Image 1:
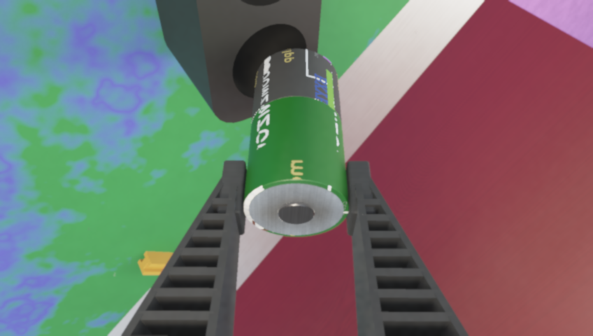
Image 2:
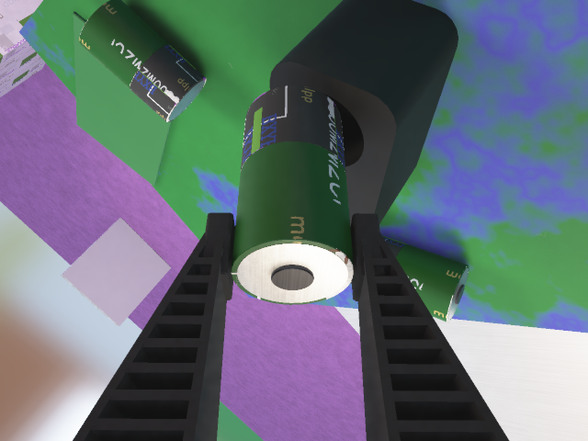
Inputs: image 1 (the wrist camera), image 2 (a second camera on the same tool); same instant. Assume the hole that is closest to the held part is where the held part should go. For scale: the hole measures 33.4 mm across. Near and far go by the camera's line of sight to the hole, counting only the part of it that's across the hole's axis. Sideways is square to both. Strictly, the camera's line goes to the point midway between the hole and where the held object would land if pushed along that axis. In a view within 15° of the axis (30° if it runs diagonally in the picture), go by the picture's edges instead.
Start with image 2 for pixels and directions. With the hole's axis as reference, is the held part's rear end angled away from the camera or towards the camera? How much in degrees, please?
towards, 17 deg
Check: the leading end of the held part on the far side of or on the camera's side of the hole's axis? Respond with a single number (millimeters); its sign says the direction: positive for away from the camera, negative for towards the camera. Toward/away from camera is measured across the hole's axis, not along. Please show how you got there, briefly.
Image 2: tip at [293, 124], hole at [321, 131]
Image 1: tip at [296, 82], hole at [270, 63]
Let g be the gap along the axis, d the offset away from image 2's camera, and s the offset to the right in image 2
s ≈ -9.1 mm
In image 2 it looks 4.6 mm out along the axis: 0.76 g + 0.65 d + 0.02 s = 4.6
In image 1 it looks 12.4 mm out along the axis: 0.7 g - 0.37 d - 0.62 s = 12.4
Solving: g = 8.4 mm, d = -2.4 mm
Answer: -2.4
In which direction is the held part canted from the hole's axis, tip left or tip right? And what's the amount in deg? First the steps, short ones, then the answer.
Tip at [293, 124]
50 mm back along its center line: [292, 242]
If it were straight, that would be at [204, 224]
The difference has a component of 77.7 px right
At about 3.48 px/mm, that's 77.7 / 3.48 = 22.3 mm
Its rear end leans asin(22.3 / 50) = 26° that way, so its tip points left
Answer: left, 26 deg
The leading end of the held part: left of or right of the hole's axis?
left
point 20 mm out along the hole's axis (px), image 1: [297, 91]
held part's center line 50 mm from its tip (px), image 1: [296, 183]
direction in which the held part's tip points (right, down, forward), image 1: [0.00, -0.78, 0.62]
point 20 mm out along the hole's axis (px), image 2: [292, 166]
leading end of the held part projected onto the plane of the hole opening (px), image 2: [305, 110]
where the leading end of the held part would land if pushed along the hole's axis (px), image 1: [286, 71]
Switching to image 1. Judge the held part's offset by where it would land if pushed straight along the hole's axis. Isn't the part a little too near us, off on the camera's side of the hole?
No
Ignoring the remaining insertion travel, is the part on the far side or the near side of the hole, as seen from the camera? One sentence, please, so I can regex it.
It is on the far side.
